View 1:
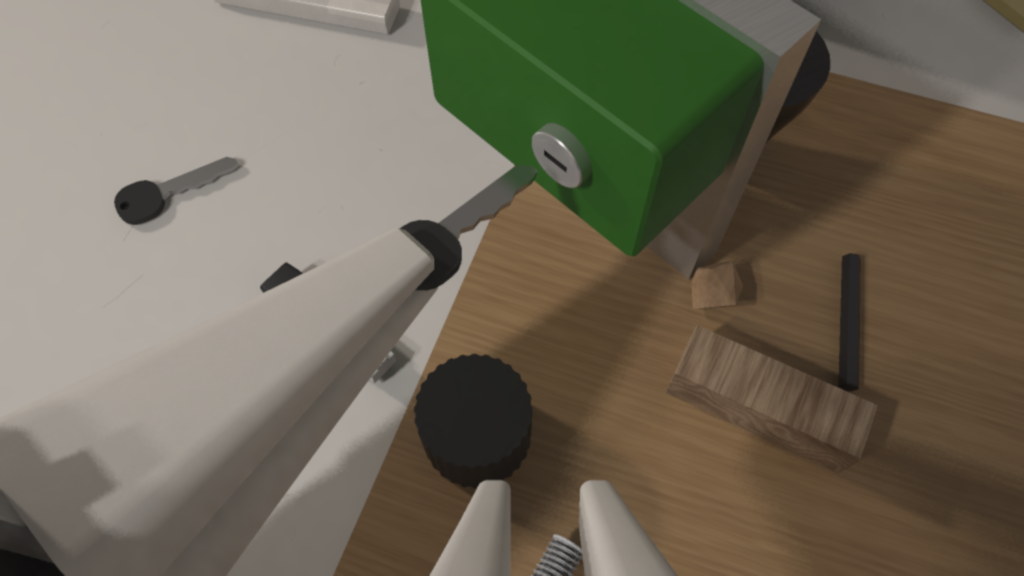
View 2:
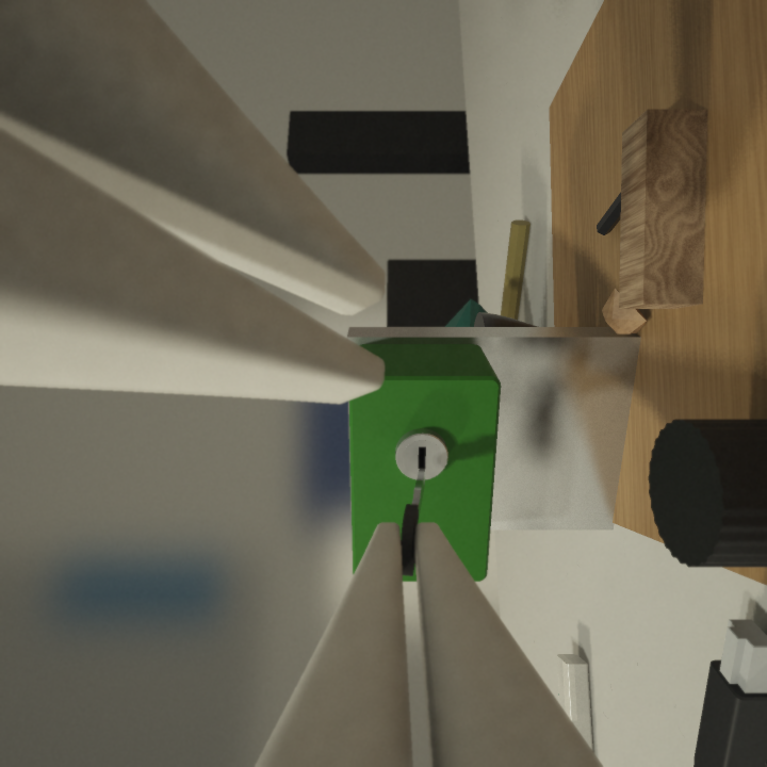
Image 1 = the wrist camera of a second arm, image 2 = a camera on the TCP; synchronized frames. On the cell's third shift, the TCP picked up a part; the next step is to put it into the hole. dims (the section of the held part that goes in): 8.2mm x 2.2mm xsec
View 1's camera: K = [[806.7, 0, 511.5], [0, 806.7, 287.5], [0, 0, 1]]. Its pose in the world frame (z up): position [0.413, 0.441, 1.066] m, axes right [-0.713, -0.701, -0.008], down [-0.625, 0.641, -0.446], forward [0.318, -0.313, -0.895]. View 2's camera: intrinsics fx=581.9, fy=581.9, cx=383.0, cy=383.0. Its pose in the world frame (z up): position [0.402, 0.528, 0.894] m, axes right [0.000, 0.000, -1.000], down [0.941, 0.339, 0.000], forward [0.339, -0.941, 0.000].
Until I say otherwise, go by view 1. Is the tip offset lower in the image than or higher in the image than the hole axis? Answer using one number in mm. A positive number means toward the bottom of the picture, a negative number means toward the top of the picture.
-2.0
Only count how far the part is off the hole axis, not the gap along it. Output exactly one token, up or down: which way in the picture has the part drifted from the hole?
up
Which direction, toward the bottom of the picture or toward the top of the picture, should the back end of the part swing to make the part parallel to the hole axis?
down
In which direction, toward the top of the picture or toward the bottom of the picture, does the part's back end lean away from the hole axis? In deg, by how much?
up, 3°
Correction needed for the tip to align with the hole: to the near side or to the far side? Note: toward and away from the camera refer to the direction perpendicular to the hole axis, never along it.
near side
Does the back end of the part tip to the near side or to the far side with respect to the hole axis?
near side
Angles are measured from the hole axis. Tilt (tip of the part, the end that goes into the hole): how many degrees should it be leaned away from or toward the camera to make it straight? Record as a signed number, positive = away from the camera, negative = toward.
-8°
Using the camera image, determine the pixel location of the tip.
x=533, y=170
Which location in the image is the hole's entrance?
x=555, y=161
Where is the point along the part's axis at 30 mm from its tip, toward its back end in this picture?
x=456, y=229
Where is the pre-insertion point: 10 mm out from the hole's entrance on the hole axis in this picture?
x=530, y=182
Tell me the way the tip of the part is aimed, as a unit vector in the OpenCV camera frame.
[0.68, -0.57, 0.45]
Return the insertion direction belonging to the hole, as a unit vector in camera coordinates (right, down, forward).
[0.70, -0.64, 0.31]
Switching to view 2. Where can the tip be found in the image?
x=422, y=471
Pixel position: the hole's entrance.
x=422, y=457
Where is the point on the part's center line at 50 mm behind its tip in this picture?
x=406, y=556
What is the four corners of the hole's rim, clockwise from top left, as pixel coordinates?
x=418, y=446, x=426, y=446, x=425, y=468, x=418, y=468
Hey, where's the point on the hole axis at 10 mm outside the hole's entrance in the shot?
x=423, y=470
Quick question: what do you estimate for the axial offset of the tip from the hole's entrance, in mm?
6.5 mm
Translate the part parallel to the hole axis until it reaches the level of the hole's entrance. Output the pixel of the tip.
x=421, y=462
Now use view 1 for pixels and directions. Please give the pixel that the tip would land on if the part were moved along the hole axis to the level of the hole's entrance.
x=549, y=156
